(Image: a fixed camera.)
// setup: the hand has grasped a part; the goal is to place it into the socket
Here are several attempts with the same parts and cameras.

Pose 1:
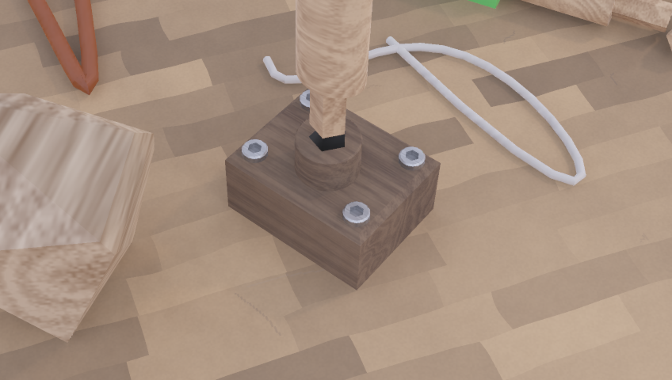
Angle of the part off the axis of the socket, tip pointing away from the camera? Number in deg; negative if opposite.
0.0

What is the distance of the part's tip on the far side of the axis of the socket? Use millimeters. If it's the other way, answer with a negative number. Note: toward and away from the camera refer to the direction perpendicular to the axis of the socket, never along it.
0.0

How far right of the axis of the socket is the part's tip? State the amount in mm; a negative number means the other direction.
0.0
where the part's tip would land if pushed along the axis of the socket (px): (328, 137)

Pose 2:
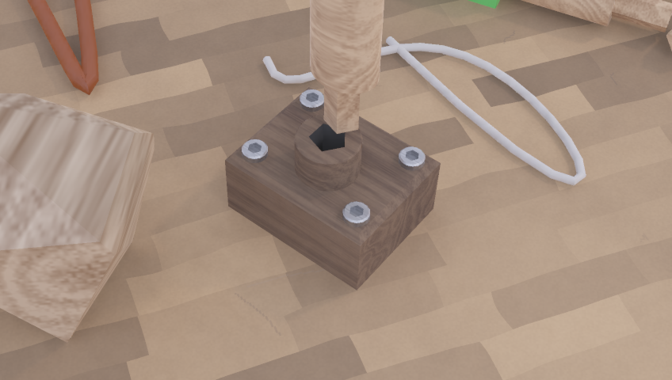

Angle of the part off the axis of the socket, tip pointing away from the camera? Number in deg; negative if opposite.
-0.6

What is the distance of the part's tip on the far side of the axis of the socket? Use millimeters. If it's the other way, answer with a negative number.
5.5

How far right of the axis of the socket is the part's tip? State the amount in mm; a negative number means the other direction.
3.4
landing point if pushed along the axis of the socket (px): (342, 122)

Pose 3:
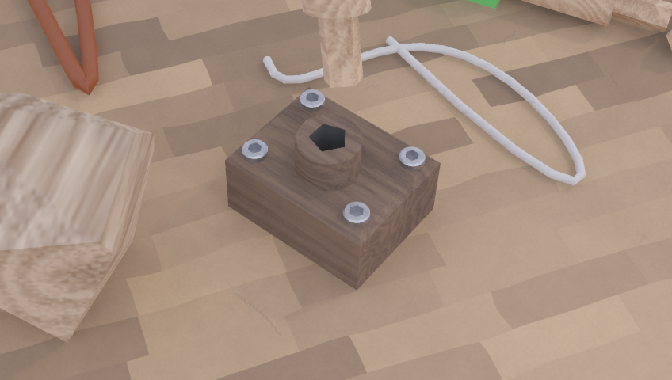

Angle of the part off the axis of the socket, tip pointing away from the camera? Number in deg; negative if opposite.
-25.3

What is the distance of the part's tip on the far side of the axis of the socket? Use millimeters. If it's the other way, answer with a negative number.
-2.1

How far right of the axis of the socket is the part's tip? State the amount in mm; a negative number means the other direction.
3.0
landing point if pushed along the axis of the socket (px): (340, 144)

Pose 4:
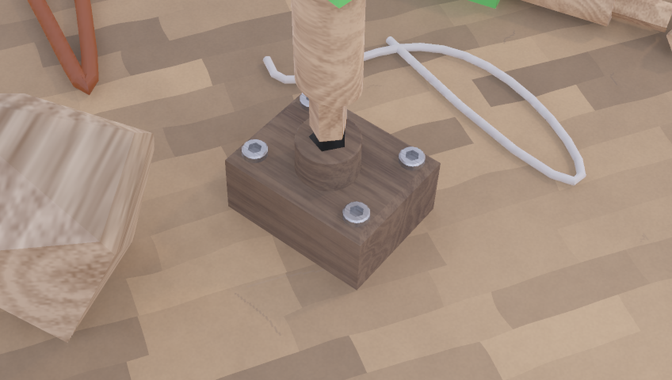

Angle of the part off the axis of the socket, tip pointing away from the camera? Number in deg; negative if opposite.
2.5

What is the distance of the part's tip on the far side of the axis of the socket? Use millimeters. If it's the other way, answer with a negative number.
0.1

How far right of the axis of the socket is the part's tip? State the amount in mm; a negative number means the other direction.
0.0
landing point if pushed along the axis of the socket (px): (328, 137)

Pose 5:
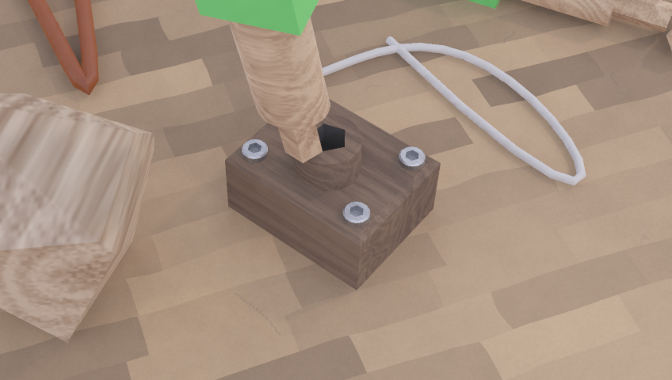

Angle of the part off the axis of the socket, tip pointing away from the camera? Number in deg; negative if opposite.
6.4

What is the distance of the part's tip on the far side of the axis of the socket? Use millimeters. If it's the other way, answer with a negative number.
-4.5

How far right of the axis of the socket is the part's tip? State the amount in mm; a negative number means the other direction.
-5.8
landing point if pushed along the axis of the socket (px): (304, 150)
